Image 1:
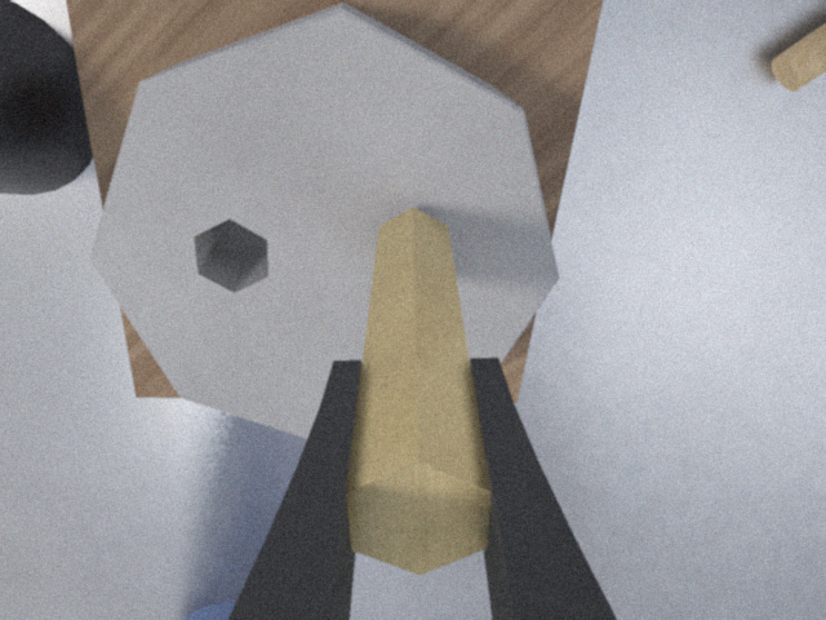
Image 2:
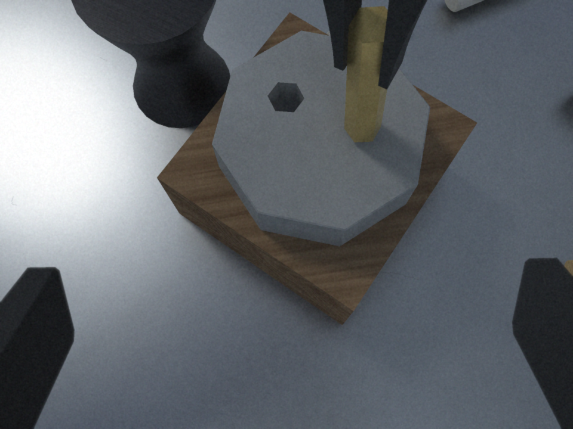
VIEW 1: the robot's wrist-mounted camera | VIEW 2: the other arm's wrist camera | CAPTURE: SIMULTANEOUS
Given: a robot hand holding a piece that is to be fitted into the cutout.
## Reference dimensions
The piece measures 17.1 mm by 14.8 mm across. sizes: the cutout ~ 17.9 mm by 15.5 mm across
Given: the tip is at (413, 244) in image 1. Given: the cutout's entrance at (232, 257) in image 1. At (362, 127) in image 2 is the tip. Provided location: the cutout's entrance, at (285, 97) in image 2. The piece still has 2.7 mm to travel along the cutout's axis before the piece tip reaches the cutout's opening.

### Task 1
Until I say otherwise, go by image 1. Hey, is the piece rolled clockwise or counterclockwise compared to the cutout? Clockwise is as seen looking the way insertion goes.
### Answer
Counterclockwise

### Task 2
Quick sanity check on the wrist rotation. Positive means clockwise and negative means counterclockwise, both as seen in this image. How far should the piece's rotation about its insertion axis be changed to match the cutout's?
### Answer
6°

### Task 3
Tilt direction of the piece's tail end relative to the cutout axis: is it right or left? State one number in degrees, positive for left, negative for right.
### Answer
5

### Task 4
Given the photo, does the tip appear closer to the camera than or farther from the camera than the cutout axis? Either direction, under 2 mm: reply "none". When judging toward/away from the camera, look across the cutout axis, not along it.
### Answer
Closer

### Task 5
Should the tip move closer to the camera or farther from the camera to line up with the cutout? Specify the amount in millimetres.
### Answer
Farther, 9.7 mm

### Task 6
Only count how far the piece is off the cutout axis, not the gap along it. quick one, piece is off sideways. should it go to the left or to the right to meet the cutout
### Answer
to the left

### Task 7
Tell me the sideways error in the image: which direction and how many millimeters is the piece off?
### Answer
Right, 38.8 mm

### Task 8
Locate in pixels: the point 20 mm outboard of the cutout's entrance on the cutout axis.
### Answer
(213, 300)

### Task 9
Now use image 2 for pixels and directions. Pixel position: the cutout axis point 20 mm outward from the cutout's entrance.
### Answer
(285, 75)

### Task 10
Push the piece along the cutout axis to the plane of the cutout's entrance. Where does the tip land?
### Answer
(361, 130)

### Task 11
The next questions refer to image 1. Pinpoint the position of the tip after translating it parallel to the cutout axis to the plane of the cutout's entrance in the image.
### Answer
(412, 239)

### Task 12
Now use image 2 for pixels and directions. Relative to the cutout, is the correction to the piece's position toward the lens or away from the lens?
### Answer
Away from the lens

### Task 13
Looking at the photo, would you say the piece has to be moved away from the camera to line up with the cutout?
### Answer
Yes
